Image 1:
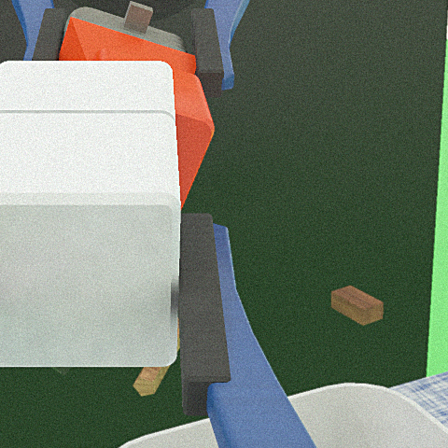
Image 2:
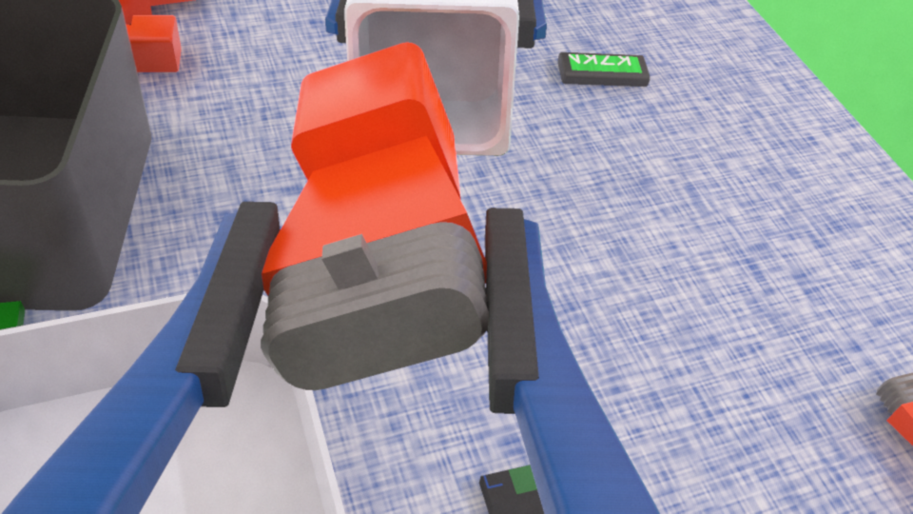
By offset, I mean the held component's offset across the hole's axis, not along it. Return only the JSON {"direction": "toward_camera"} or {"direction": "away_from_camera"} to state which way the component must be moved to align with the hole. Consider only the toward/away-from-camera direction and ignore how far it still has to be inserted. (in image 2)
{"direction": "toward_camera"}
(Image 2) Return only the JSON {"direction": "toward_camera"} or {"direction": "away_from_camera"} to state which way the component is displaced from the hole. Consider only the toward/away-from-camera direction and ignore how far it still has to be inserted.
{"direction": "away_from_camera"}
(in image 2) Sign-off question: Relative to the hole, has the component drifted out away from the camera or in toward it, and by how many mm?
Out away from the camera, 6 mm
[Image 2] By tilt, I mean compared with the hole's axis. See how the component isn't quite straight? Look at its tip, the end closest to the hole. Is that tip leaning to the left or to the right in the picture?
Left
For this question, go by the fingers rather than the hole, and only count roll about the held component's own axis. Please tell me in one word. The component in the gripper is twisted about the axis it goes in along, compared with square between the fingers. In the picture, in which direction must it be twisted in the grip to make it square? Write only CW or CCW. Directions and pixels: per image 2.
CW
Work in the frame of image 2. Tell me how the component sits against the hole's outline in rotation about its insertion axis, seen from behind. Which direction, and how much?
Counterclockwise, 19 degrees
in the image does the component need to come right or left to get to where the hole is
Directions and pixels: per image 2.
right
